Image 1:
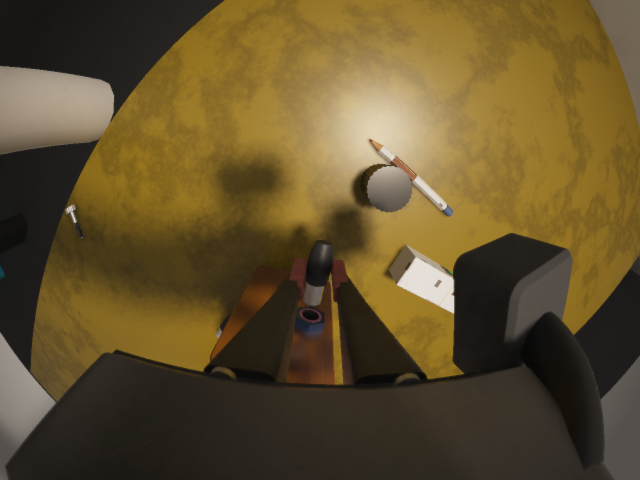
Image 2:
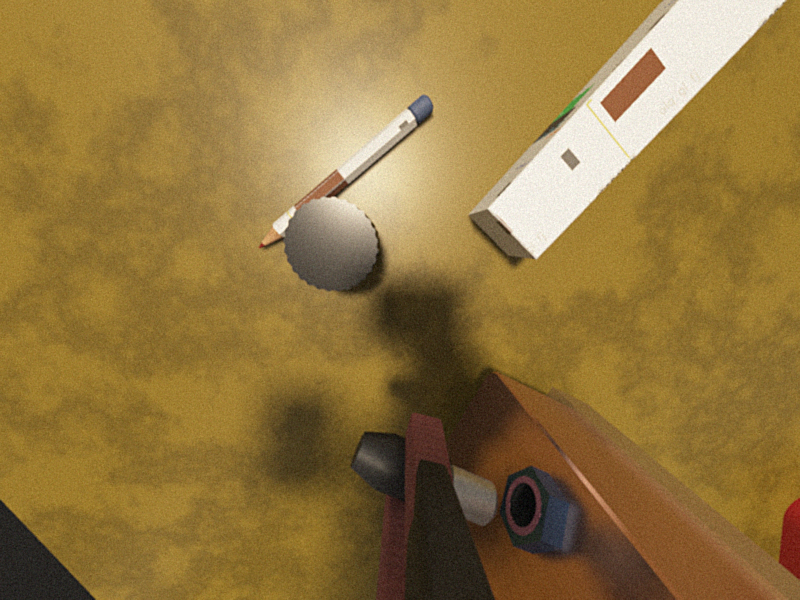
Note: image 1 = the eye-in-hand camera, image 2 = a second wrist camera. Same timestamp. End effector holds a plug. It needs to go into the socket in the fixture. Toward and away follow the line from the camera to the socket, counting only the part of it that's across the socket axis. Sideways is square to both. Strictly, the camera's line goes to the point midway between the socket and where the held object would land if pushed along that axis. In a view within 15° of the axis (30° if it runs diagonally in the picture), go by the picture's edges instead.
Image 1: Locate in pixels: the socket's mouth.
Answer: (310, 315)
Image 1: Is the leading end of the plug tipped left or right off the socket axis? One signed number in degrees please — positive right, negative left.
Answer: 3
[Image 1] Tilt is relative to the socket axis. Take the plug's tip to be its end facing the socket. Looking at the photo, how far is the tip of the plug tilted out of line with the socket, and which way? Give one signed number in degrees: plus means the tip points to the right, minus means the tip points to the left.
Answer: 3°
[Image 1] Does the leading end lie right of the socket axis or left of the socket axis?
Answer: left
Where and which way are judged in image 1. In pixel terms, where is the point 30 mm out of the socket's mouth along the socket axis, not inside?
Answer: (323, 270)
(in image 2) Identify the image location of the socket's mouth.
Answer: (522, 504)
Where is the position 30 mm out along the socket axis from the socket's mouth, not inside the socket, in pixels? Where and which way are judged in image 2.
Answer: (420, 462)
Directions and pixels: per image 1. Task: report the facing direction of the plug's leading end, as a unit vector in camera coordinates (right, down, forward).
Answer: [-0.20, 0.95, 0.25]
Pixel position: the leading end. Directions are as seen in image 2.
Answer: (490, 504)
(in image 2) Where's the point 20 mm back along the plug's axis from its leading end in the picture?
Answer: (416, 473)
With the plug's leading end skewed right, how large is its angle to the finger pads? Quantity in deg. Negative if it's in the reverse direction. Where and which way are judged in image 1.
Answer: -10
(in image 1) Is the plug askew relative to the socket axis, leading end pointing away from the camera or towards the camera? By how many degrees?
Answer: 4° towards
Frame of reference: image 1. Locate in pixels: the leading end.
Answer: (311, 303)
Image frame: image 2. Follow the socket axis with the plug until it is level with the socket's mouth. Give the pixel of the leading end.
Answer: (522, 517)
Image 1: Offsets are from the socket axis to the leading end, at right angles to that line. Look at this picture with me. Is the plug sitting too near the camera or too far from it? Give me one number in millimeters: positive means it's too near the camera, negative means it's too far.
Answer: +2.5 mm
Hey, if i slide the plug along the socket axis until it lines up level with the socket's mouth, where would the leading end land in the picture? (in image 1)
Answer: (307, 316)
